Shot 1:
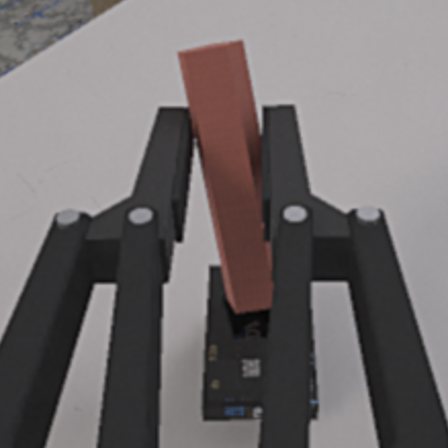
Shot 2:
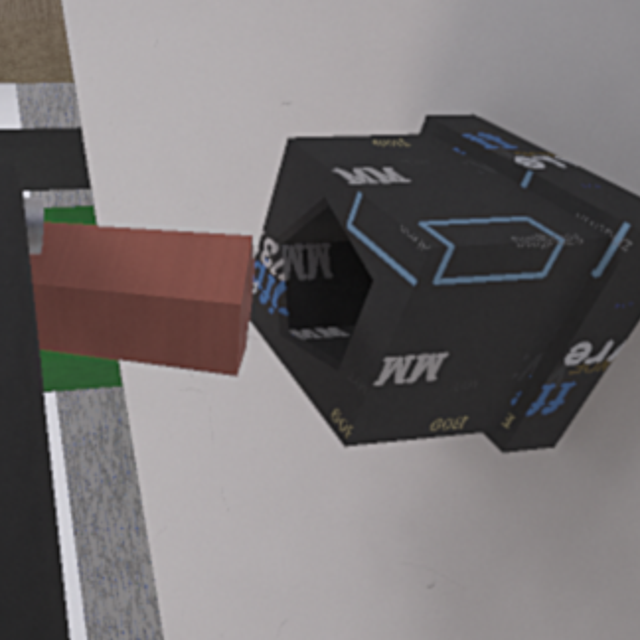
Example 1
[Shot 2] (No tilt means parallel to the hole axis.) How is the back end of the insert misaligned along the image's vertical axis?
Tilted up

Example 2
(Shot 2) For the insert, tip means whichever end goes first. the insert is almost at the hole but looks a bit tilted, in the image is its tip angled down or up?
its tip is angled down.

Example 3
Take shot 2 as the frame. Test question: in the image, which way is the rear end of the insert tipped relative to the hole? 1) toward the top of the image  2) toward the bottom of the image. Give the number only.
1

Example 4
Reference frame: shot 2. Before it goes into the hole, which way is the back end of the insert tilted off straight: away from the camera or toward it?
The back end is tilted 32° away from the camera.

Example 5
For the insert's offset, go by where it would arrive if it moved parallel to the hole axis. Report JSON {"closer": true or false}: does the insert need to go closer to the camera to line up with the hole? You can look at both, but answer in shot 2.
{"closer": false}

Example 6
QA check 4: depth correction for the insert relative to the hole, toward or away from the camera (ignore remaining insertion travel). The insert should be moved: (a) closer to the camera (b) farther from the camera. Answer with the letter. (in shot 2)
b

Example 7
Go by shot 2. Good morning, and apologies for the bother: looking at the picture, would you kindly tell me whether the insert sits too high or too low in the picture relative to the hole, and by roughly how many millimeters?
Too low, by 2 mm

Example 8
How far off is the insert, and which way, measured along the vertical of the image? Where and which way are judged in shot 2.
2 mm toward the bottom

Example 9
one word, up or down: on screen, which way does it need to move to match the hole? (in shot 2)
up
